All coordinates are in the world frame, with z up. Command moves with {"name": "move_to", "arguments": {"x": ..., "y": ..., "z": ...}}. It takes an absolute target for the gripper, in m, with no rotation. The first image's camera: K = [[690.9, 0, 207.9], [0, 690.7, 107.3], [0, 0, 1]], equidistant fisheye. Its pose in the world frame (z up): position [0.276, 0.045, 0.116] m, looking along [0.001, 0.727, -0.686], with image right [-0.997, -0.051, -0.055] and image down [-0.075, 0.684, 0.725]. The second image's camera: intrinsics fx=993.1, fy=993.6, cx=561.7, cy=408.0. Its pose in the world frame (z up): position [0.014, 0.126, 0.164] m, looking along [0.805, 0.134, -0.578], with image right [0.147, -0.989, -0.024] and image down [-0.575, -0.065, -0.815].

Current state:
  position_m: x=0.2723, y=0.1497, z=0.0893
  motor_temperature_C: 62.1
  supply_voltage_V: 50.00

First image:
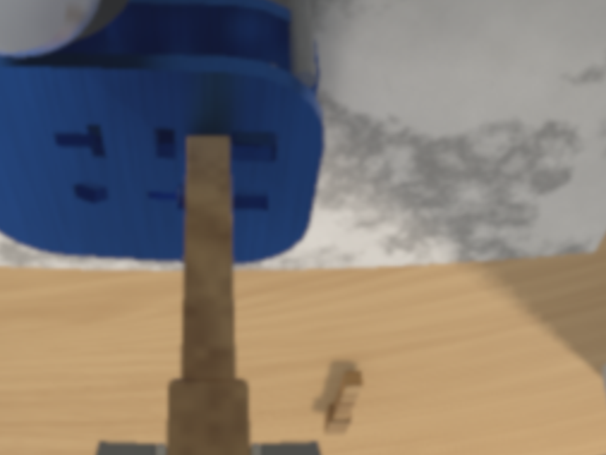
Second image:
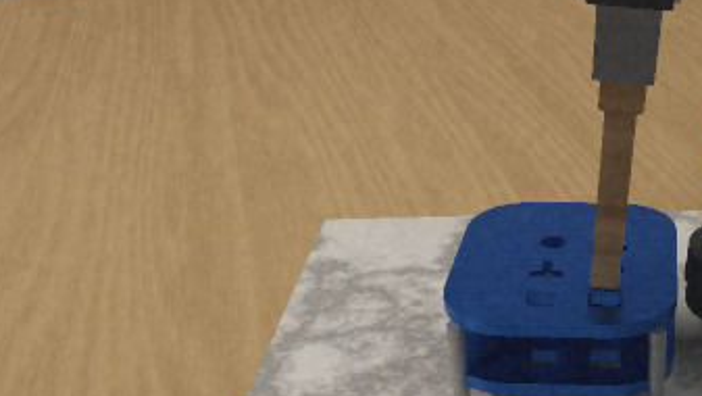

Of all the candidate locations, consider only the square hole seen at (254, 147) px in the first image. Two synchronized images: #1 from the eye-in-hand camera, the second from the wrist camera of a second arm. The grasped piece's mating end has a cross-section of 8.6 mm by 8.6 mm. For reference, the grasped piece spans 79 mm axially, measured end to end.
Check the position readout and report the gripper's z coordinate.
0.0893 m
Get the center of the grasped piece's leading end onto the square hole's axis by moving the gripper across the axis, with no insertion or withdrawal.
{"name": "move_to", "arguments": {"x": 0.2629, "y": 0.1487, "z": 0.0893}}
